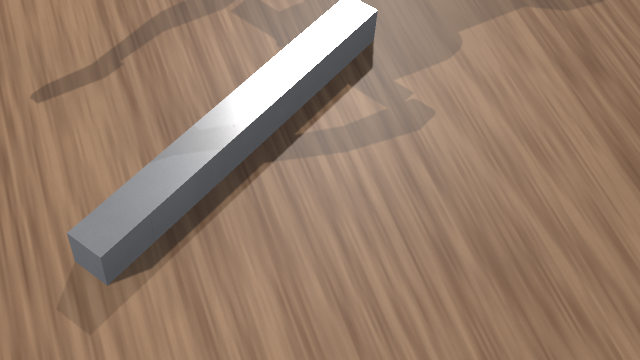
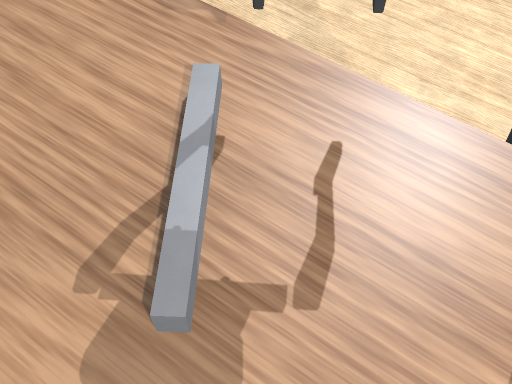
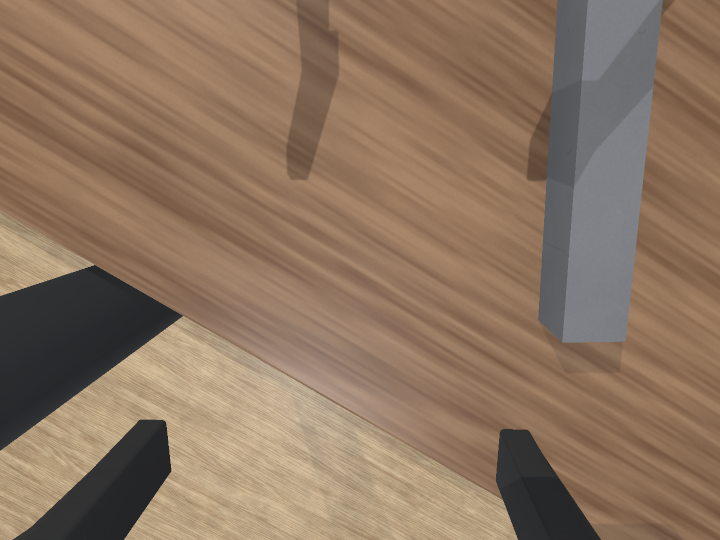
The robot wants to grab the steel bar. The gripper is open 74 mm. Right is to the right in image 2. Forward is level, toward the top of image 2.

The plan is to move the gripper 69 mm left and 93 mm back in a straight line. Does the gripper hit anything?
No
